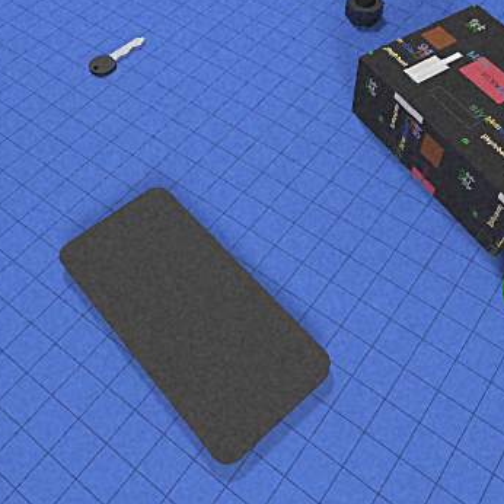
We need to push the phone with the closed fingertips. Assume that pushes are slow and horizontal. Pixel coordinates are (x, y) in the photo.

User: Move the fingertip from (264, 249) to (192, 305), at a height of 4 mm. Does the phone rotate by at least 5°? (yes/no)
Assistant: no
